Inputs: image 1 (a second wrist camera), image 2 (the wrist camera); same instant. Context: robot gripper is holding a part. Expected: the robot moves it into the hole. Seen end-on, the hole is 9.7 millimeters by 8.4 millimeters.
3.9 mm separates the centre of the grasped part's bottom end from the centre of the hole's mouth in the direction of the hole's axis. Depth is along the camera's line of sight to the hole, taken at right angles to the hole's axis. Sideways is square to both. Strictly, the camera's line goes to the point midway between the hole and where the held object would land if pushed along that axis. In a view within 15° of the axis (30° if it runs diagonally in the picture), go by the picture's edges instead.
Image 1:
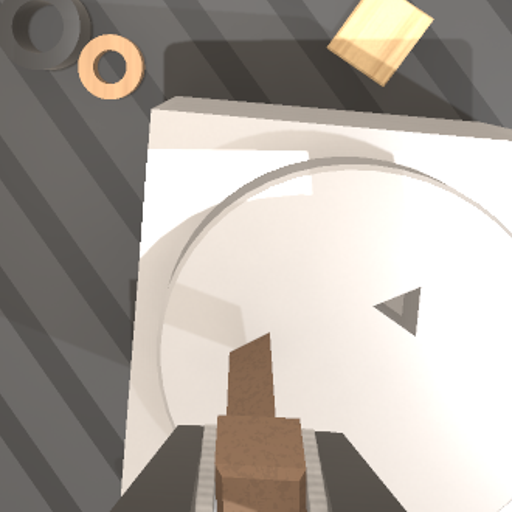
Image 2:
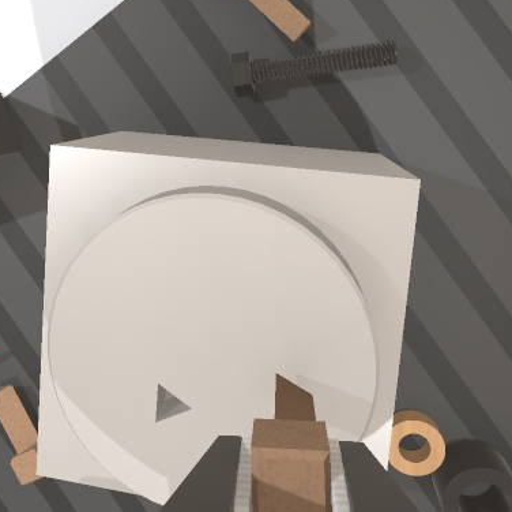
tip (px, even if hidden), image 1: (256, 351)
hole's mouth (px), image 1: (403, 309)
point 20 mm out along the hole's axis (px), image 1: (439, 362)
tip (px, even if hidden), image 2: (288, 392)
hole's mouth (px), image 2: (168, 405)
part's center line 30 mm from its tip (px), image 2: (290, 475)
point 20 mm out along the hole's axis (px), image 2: (144, 465)
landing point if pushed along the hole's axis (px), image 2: (288, 383)
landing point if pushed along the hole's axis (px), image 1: (255, 341)
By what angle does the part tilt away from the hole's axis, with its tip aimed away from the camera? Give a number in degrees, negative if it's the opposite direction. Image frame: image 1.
-7
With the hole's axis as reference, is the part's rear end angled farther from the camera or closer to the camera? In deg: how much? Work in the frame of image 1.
farther, 7°
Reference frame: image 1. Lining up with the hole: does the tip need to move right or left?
right
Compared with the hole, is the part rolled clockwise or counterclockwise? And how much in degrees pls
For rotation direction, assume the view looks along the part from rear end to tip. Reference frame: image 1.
counterclockwise, 7°
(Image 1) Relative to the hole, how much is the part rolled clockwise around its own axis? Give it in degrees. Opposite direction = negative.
-7
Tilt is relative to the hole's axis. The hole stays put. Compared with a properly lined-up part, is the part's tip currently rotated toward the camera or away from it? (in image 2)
The tip is rotated 8° away from the camera.
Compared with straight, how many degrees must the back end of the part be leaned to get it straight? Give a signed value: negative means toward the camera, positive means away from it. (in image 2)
+8°
